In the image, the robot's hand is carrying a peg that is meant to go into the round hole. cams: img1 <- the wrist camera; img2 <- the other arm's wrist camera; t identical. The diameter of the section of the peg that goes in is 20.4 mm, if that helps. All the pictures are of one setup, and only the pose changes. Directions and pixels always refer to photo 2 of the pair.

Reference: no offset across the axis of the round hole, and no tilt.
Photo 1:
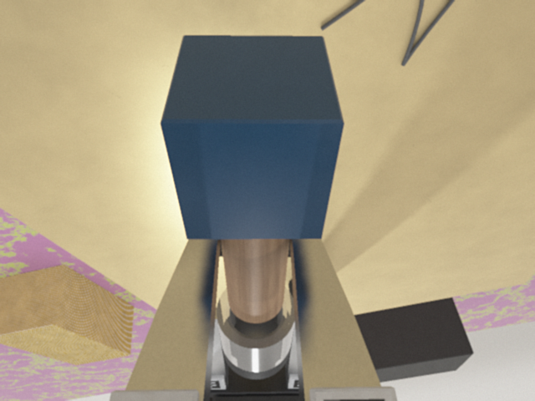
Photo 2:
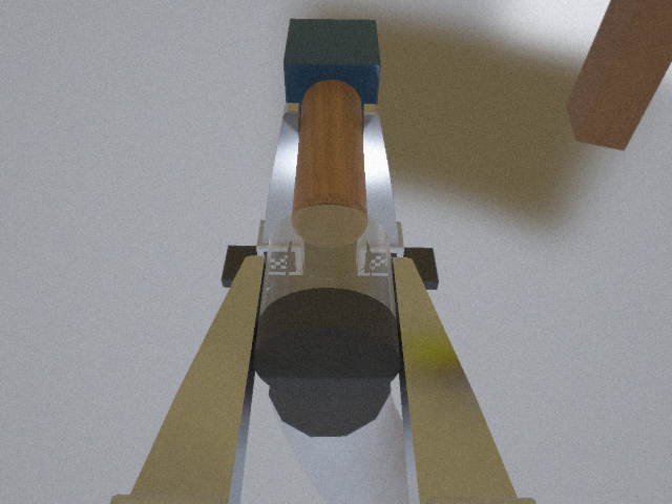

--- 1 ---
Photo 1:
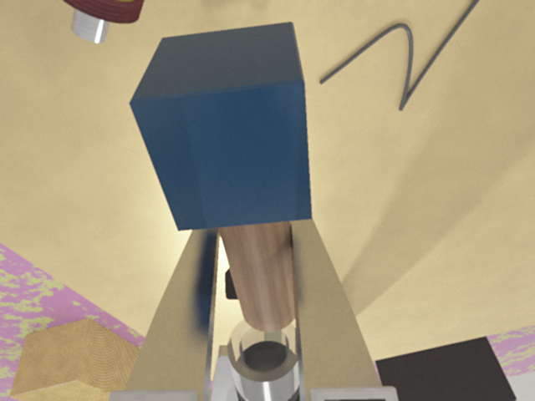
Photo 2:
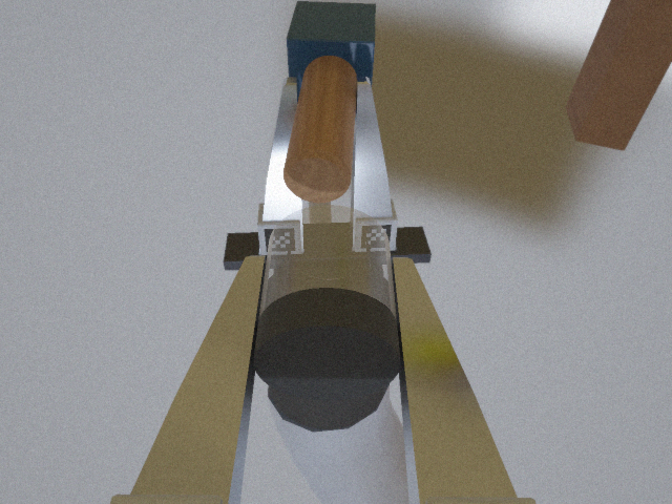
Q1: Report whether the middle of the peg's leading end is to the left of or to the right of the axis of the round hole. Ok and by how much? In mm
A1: left, 4.1 mm
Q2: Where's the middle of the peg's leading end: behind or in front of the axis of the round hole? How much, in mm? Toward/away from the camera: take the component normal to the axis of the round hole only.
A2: behind, 2.3 mm
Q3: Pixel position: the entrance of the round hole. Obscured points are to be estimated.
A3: (329, 249)
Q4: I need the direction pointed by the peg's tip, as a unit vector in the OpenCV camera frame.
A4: [-0.06, 0.74, -0.67]

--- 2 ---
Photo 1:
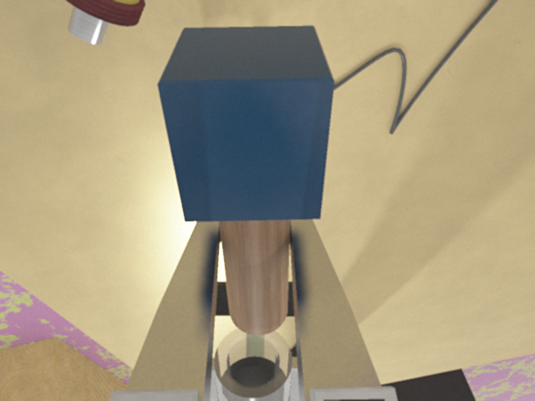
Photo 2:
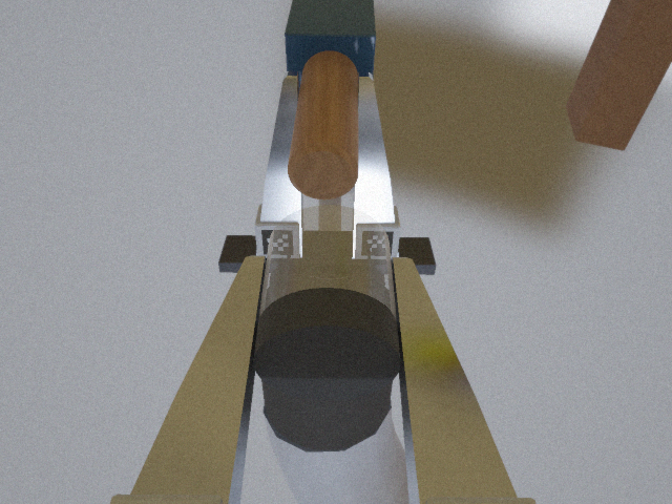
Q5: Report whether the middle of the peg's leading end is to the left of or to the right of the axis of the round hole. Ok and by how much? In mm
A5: left, 2.2 mm
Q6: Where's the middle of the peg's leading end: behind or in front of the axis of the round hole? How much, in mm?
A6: in front, 2.9 mm
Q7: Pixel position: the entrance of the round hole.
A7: (329, 249)
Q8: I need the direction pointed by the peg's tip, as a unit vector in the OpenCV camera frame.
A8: [-0.03, 0.72, -0.70]

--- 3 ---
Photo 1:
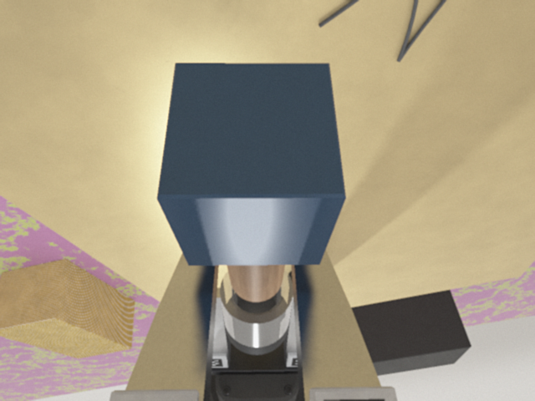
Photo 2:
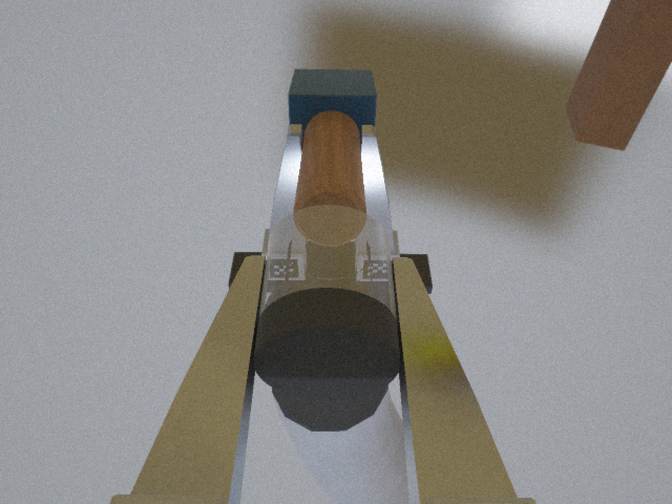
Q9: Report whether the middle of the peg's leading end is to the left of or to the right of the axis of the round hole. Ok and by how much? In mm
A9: 0.0 mm
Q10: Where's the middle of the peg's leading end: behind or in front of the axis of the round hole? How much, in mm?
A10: behind, 2.0 mm
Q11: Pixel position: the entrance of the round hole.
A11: (329, 249)
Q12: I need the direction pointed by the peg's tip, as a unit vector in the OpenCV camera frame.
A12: [0.00, 0.57, -0.82]

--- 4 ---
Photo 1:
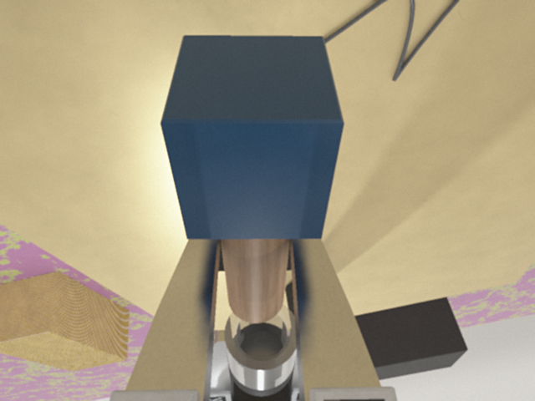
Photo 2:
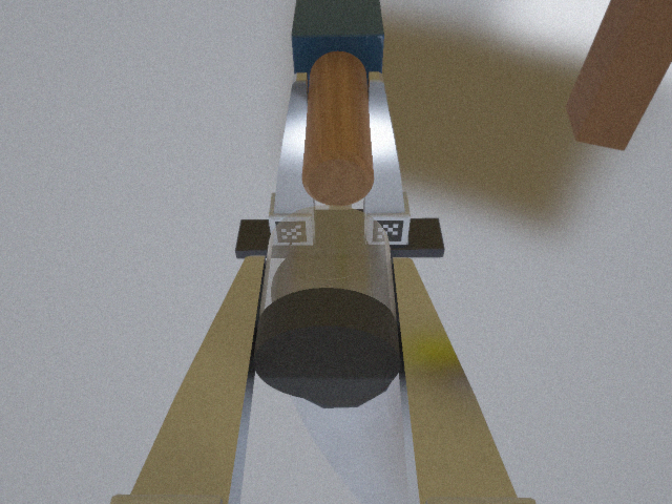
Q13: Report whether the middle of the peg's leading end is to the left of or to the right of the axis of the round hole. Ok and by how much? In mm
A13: right, 2.2 mm
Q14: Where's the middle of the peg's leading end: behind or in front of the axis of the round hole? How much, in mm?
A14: in front, 2.7 mm
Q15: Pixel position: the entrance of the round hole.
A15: (329, 249)
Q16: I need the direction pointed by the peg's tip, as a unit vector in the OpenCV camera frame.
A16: [0.00, 0.74, -0.68]

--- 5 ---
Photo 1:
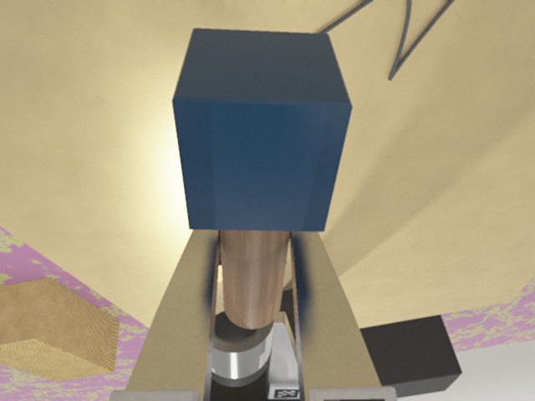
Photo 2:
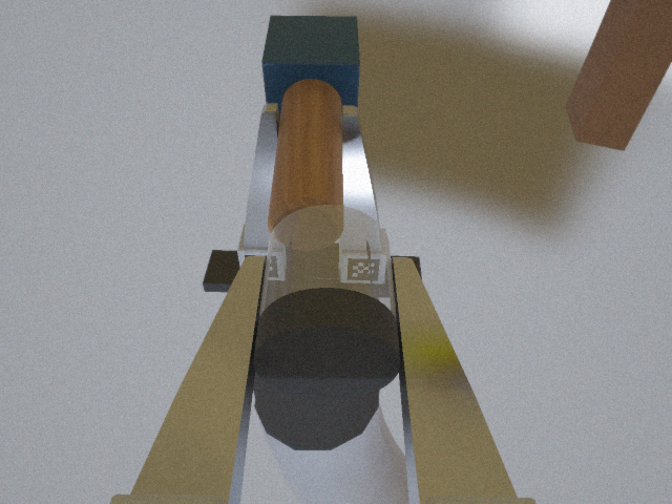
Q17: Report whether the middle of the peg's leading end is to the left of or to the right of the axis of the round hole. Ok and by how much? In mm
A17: left, 6.3 mm
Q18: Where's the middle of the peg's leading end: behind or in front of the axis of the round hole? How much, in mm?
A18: behind, 1.3 mm
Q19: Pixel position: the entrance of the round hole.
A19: (329, 249)
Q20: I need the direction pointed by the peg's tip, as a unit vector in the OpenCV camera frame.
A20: [0.00, 0.76, -0.65]
